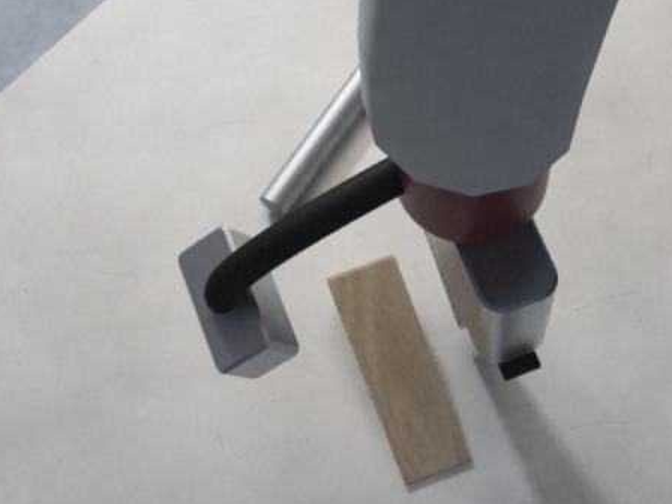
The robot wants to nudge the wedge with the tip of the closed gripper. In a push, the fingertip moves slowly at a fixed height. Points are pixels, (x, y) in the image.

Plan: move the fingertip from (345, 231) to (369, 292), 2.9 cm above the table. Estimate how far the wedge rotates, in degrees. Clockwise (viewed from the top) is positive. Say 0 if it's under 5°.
0
